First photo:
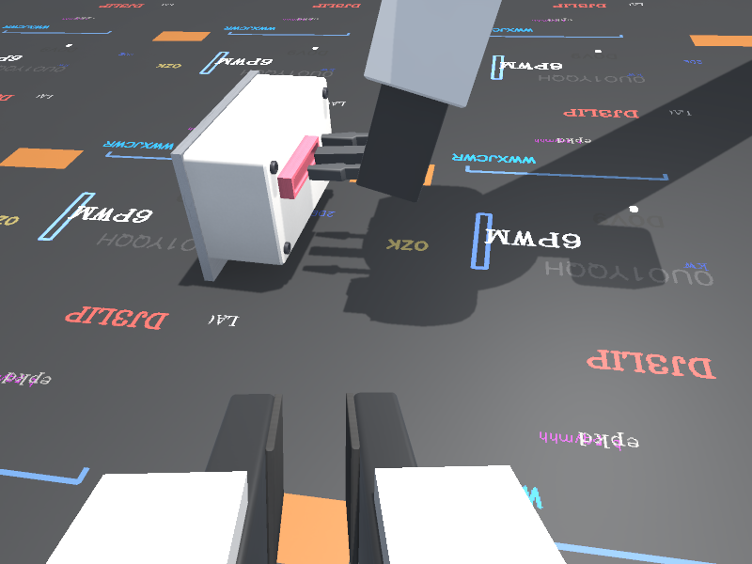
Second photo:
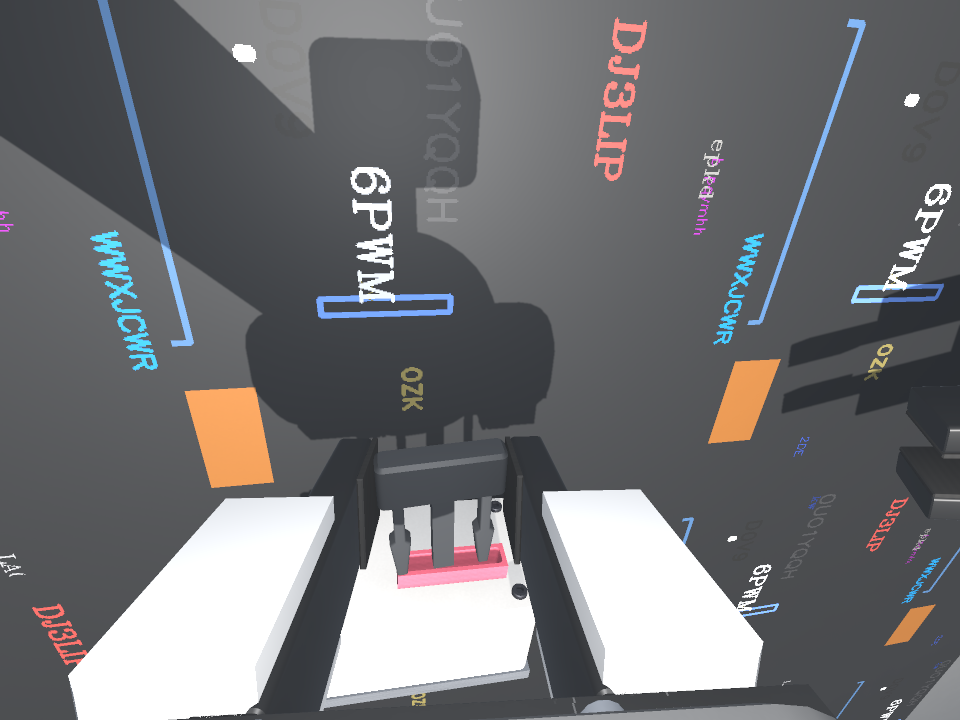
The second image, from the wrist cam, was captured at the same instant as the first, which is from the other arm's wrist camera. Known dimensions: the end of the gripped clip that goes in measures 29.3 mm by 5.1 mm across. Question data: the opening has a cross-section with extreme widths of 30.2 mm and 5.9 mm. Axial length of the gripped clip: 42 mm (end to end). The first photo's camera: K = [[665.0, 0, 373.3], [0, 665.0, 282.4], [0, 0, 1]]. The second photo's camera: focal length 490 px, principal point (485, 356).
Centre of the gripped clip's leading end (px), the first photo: (316, 156)
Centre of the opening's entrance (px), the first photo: (306, 166)
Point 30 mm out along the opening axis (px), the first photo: (384, 172)
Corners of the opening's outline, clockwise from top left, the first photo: (317, 141), (319, 154), (295, 194), (293, 179)
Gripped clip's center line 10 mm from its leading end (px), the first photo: (341, 155)
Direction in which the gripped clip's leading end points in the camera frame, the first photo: [-0.98, -0.02, 0.18]
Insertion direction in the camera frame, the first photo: [-0.97, -0.10, 0.21]
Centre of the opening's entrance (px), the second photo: (452, 558)
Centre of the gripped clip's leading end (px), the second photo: (442, 560)
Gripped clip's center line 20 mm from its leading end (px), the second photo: (442, 513)
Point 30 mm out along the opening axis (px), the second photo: (460, 483)
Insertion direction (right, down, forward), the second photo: [-0.10, 0.88, 0.46]
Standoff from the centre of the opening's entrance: 2.8 mm
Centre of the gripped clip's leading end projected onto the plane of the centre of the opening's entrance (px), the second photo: (441, 567)
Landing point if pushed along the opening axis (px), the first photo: (308, 155)
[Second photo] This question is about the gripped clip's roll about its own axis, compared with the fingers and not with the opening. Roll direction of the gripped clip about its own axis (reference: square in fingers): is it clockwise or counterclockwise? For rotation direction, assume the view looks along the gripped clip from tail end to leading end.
Counterclockwise
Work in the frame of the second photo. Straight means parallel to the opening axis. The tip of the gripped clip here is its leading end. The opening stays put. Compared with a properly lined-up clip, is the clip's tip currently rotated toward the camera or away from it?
The tip is rotated 3.8° away from the camera.
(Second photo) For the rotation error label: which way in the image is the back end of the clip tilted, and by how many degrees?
Left, 3.5°
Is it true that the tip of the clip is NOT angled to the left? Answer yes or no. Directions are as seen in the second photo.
yes
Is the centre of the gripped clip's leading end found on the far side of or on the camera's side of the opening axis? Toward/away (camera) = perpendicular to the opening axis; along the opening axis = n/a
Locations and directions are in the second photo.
Camera's side
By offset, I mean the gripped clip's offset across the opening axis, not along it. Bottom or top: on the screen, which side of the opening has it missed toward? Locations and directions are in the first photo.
top
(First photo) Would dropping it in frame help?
Yes
